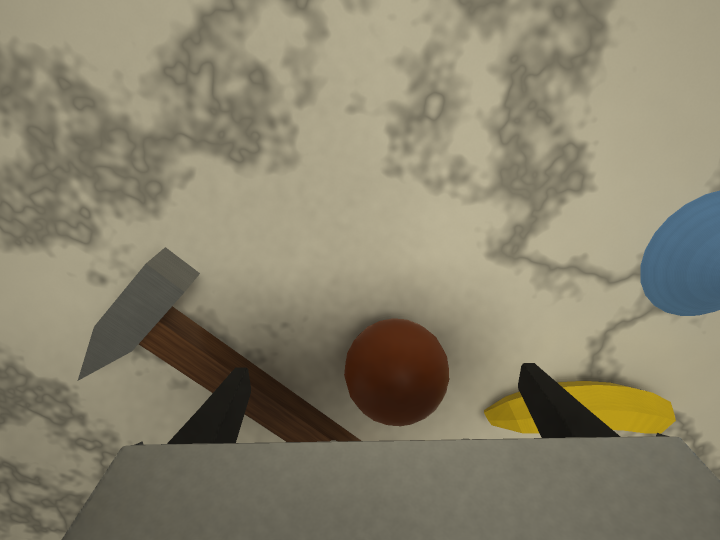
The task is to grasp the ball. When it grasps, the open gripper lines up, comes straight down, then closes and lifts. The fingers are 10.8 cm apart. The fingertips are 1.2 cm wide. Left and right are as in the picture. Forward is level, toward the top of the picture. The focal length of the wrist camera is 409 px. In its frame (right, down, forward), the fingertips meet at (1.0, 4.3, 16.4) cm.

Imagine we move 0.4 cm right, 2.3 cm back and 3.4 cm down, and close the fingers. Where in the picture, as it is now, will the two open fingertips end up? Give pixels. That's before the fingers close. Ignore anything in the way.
(279, 372) and (495, 368)

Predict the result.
It's held firmly, and lifts cleanly.

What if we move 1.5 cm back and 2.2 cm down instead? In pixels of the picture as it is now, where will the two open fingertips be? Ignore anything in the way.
(264, 374) and (497, 370)

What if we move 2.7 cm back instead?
(256, 429) and (509, 425)

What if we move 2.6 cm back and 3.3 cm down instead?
(271, 378) and (486, 374)

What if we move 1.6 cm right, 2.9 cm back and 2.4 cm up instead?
(285, 482) and (573, 477)
